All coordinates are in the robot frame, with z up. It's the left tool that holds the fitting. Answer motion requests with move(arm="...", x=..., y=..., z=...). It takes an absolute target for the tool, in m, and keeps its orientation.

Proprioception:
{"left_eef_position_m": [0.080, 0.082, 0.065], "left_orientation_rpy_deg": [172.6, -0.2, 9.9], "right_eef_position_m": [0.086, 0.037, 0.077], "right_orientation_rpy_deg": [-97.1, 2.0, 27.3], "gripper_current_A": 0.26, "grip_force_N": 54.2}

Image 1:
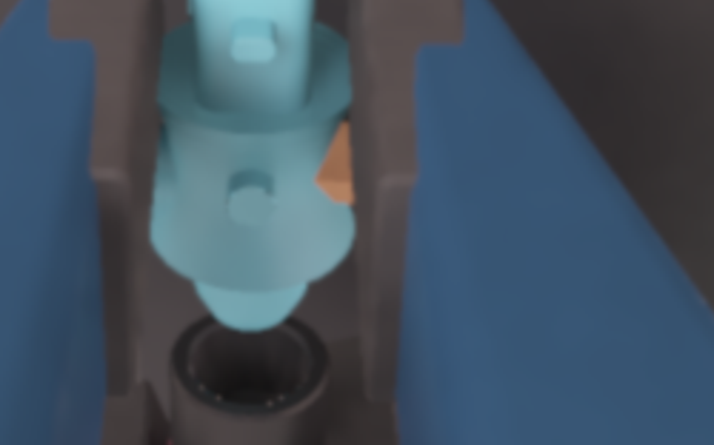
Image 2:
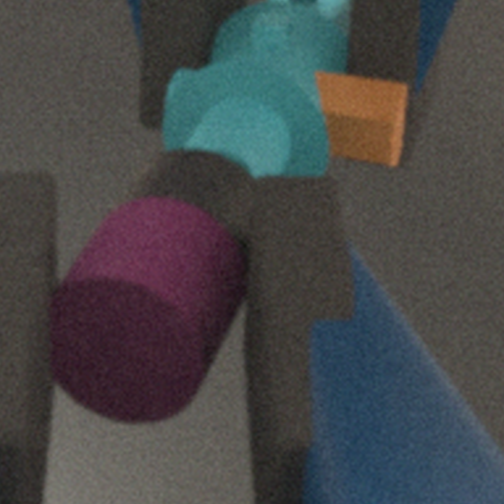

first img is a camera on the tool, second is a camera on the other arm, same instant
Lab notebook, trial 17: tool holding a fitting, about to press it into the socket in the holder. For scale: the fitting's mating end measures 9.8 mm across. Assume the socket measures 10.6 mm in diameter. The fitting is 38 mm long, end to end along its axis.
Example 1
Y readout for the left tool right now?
0.082
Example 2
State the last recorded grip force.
54.2 N
